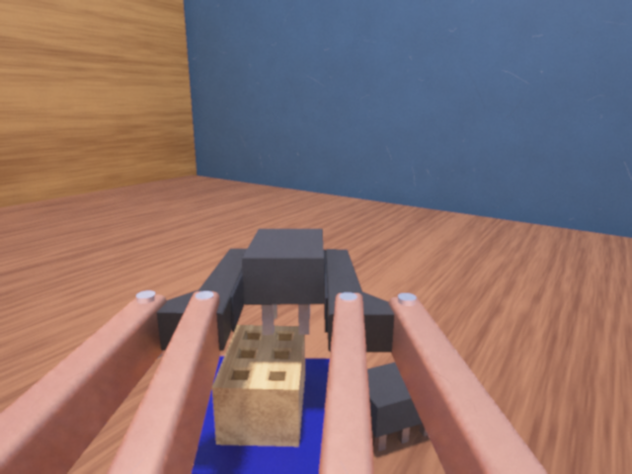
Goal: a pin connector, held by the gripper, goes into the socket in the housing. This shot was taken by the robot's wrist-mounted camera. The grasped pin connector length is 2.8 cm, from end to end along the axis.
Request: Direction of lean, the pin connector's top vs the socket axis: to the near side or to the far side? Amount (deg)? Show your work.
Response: If it were straight, the pin connector would be seen about 62° from end-on
It's seen about 65° from end-on
Its top leans 65 - 62 = 3° to the far side, so its lower end points to the near side
Final answer: Far side, 3 deg
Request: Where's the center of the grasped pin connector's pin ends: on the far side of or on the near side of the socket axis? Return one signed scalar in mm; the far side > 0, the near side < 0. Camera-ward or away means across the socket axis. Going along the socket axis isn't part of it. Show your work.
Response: Lower end at (288, 316), socket at (264, 353)
Gap along the axis ≈ 10.1 mm
Pushed straight in, it lands at (289, 341)
Its miss has a component of 10.8 px to the far side
Scale that way ≈ 1.52 px/mm
Offset = 10.8 / 1.52 = 7.1 mm
Final answer: 7.1
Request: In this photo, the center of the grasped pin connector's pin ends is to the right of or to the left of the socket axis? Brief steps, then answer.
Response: Lower end at (288, 316), socket at (264, 353)
Gap along the axis ≈ 10.1 mm
Pushed straight in, it lands at (289, 341)
Its miss has a component of 25.3 px right
Scale that way ≈ 2.78 px/mm
Offset = 25.3 / 2.78 = 9.1 mm
Final answer: Right
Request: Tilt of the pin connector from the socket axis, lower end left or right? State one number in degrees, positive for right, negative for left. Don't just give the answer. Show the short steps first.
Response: Lower end at (288, 316)
20 mm back along its center line: (287, 264)
If it were straight, that would be at (288, 265)
The difference has a component of 0.4 px left
At about 2.87 px/mm, that's 0.4 / 2.87 = 0.1 mm
Its top leans asin(0.1 / 20) = 0° that way
Final answer: 0
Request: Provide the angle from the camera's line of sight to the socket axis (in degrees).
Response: 57 deg
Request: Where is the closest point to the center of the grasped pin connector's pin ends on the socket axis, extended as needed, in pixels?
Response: (263, 327)
